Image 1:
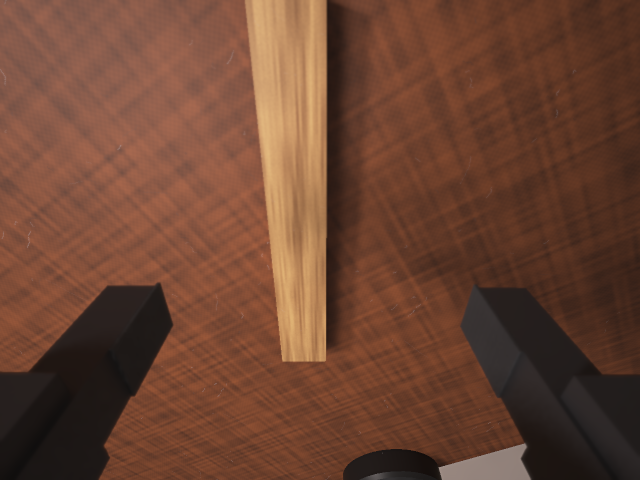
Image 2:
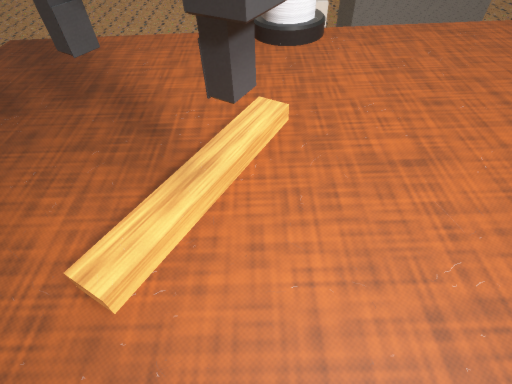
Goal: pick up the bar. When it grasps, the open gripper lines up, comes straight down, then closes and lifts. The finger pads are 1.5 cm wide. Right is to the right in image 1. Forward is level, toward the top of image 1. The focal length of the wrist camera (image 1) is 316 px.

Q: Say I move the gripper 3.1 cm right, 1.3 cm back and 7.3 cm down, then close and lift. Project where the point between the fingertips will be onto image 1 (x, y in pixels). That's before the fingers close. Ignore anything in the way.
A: (381, 225)

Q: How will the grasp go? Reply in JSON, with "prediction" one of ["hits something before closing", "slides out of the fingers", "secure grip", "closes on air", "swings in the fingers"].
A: {"prediction": "hits something before closing"}

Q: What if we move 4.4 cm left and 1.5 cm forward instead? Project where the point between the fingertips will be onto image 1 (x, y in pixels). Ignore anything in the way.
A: (142, 260)

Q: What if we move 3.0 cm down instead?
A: (317, 248)

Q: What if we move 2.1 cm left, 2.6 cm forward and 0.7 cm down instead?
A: (233, 207)

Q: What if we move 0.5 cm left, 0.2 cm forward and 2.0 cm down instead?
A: (302, 259)
